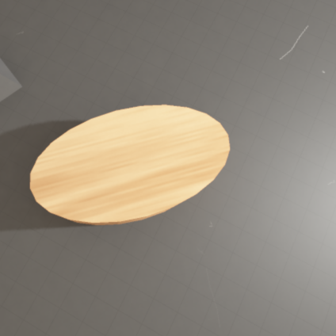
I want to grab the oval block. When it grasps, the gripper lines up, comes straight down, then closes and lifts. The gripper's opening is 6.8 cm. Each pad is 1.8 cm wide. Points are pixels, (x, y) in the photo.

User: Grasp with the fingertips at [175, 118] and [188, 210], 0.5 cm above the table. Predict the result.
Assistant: It's held firmly, and lifts cleanly.
